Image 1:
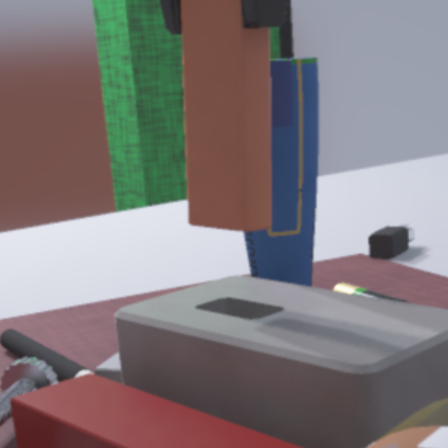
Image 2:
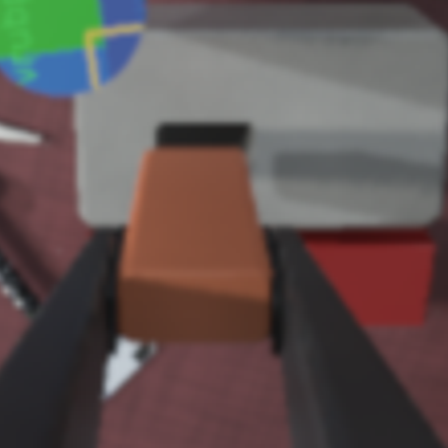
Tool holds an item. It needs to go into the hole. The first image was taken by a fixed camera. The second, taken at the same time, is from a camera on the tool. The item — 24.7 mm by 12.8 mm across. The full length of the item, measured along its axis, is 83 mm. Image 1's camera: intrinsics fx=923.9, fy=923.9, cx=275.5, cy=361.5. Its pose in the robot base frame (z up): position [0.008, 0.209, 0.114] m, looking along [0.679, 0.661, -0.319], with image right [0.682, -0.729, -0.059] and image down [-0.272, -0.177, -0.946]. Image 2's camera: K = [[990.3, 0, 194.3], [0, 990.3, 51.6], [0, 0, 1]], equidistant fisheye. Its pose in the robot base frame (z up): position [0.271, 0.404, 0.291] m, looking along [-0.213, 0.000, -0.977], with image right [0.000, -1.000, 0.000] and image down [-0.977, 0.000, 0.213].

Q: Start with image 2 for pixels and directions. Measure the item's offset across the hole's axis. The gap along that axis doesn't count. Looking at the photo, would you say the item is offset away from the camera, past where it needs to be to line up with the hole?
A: No
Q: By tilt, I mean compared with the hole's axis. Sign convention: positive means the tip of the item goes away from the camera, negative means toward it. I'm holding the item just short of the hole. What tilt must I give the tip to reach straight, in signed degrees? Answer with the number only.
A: -4
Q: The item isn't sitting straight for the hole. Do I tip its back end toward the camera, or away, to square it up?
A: Away
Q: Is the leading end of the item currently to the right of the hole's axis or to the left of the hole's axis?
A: left
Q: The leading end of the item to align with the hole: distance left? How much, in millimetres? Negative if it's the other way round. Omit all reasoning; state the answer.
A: -3
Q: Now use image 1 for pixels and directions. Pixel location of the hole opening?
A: (239, 307)
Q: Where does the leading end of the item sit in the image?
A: (229, 226)
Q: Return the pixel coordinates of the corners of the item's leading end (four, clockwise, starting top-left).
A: (187, 225), (216, 221), (272, 228), (243, 232)
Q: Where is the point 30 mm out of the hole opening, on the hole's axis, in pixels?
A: (231, 206)
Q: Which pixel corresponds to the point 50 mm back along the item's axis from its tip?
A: (225, 45)
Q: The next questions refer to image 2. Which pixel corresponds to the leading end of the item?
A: (194, 174)
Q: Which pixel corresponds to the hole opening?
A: (205, 149)
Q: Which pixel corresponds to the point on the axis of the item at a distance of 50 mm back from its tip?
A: (194, 242)
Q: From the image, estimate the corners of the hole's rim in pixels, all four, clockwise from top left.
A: (153, 121), (257, 121), (256, 176), (154, 176)
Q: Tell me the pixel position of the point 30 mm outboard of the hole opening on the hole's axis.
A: (206, 188)
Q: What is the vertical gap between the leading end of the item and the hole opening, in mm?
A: 24 mm
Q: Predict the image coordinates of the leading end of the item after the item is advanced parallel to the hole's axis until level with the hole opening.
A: (194, 144)
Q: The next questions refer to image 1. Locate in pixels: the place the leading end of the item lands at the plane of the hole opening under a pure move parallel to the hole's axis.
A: (235, 305)
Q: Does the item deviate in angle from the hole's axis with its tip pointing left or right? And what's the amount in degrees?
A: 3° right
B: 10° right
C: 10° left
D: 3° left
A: D
